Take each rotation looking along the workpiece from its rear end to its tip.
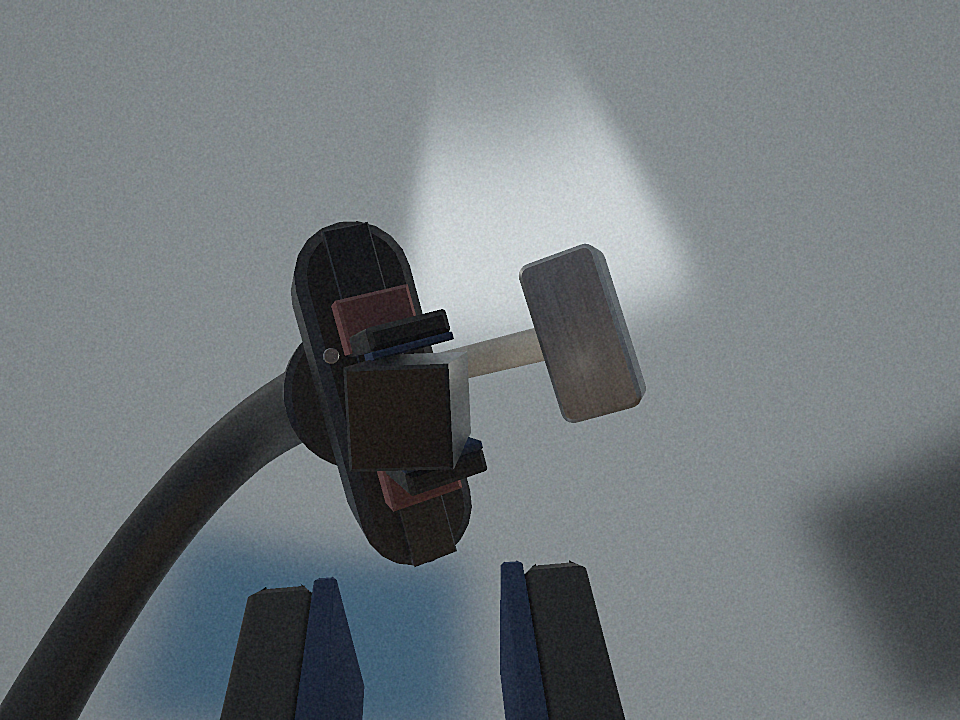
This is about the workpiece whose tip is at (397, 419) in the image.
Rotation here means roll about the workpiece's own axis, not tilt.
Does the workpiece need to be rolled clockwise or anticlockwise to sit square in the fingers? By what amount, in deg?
clockwise, 12°
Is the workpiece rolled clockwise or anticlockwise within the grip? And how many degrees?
anticlockwise, 12°
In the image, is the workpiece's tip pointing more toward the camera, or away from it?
toward
